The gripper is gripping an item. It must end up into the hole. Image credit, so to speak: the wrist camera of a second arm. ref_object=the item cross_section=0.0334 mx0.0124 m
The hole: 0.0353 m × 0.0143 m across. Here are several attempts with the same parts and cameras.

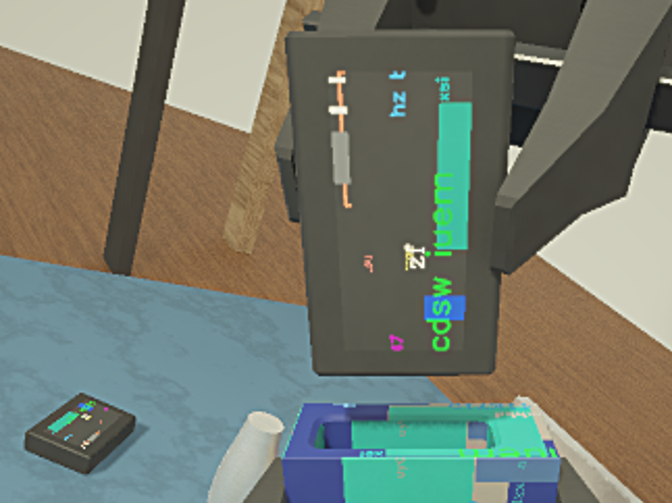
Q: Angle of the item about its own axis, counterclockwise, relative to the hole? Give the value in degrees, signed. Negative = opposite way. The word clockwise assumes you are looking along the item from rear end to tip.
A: 0
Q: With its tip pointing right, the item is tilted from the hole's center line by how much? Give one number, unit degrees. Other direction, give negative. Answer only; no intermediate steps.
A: 0
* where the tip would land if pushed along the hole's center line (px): (405, 430)

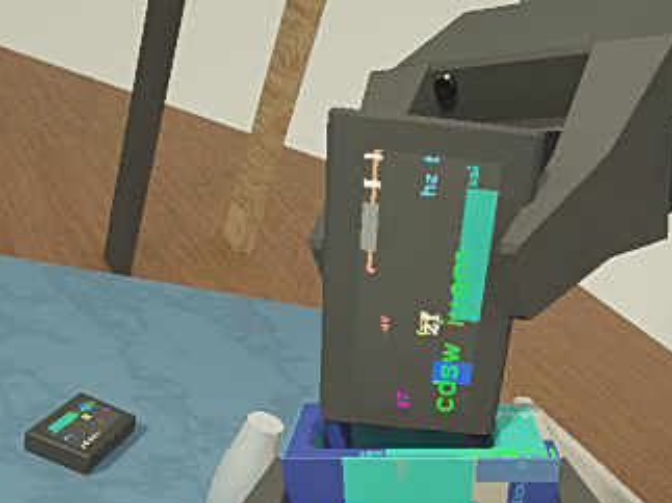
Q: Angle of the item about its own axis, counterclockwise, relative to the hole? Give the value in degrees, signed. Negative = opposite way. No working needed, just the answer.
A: 0
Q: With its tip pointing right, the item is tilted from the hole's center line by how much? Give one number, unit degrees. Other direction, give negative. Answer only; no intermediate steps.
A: -6
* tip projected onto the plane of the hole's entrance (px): (406, 430)

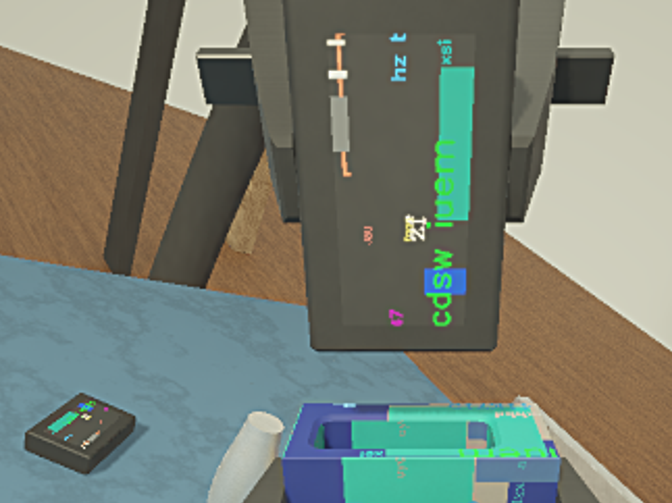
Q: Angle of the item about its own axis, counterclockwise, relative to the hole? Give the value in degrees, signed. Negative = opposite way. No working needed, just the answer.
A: 0
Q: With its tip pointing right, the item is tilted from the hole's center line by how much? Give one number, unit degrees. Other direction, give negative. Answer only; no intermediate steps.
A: 0
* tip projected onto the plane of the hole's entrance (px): (404, 430)

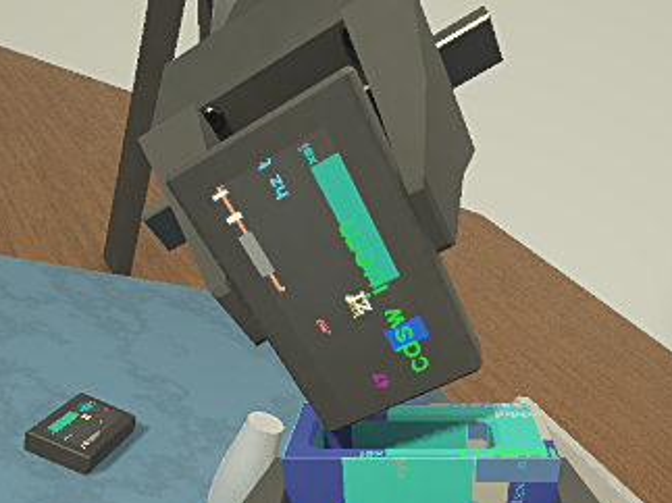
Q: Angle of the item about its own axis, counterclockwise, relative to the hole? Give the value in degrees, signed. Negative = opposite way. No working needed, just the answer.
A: -4
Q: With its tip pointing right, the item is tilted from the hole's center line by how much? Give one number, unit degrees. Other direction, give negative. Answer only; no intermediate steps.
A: +26
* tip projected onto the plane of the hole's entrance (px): (404, 425)

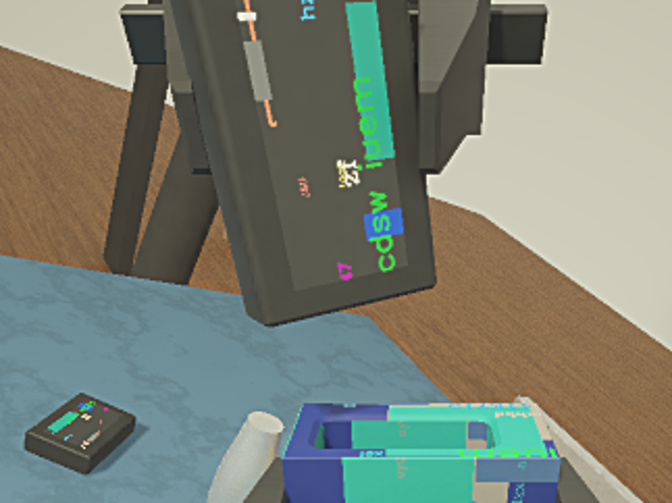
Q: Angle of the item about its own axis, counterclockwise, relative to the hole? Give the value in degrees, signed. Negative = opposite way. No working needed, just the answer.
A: +28
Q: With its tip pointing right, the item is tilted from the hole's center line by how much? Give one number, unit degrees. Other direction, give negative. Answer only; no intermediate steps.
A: +7
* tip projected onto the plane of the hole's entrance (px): (350, 430)

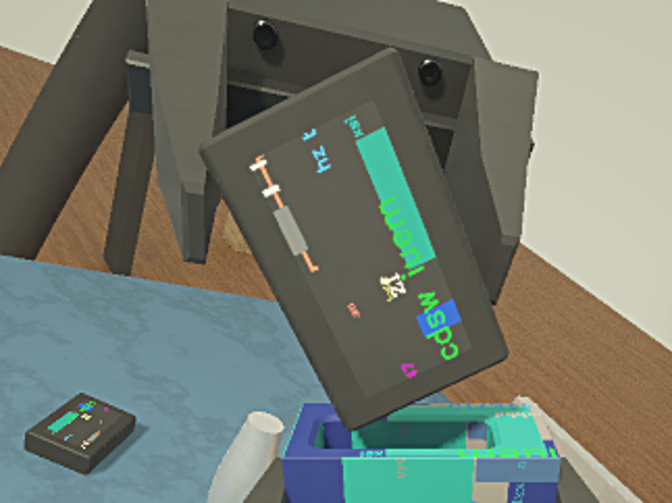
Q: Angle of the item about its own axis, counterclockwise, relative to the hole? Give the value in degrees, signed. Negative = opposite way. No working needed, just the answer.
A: +9
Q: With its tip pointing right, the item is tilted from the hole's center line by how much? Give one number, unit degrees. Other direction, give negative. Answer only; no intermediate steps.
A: +23
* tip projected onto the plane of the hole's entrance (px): (424, 431)

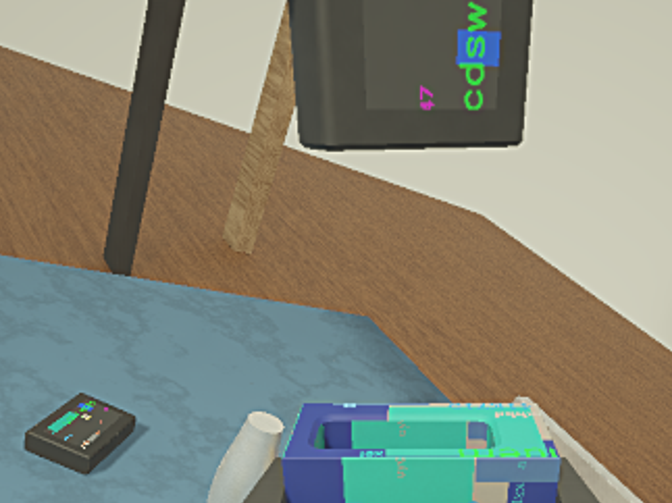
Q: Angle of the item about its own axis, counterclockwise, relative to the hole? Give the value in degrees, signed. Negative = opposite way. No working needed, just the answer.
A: +27
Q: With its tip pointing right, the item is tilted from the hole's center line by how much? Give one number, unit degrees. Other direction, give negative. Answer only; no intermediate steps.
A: 0
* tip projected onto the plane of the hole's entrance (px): (413, 443)

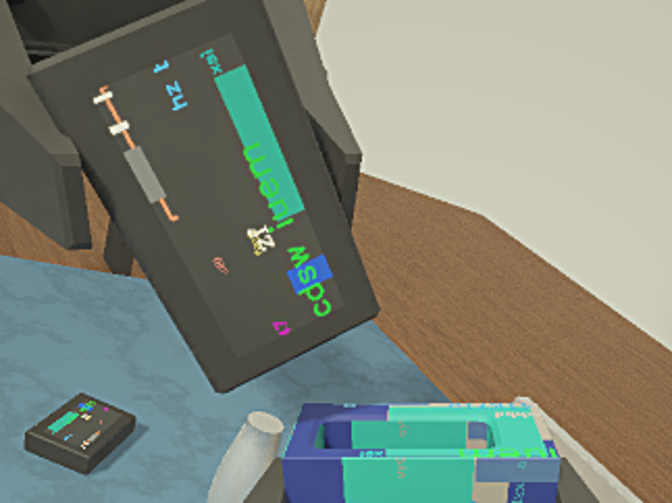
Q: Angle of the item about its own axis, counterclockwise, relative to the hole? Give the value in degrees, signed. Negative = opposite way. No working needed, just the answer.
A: +23
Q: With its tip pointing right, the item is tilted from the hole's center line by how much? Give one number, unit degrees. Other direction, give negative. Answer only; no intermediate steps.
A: +19
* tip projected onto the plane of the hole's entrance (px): (302, 429)
